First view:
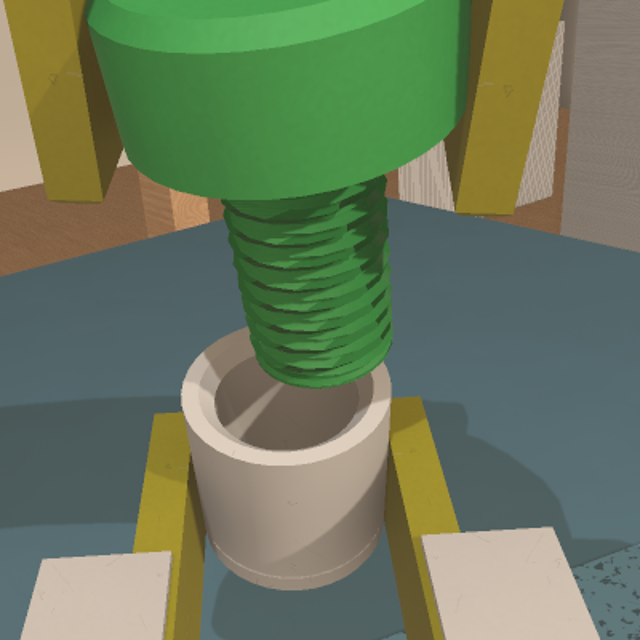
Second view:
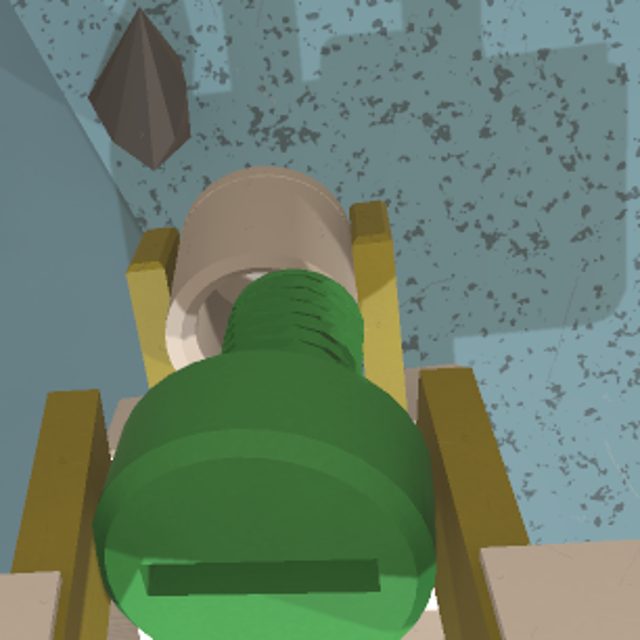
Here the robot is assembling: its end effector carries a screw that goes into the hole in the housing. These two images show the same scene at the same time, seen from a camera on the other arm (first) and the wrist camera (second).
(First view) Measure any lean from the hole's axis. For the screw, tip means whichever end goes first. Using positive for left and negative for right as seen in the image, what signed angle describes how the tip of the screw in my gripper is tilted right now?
-4.8°
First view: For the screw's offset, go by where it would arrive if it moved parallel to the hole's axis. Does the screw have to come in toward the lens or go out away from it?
in
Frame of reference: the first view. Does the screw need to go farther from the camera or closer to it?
Closer to the camera, by 4.4 mm.
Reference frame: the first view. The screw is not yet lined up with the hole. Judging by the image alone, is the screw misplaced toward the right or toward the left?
Toward the right
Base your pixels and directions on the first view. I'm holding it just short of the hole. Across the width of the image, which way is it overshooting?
To the right.
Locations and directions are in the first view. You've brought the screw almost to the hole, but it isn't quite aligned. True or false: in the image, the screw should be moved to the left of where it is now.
True
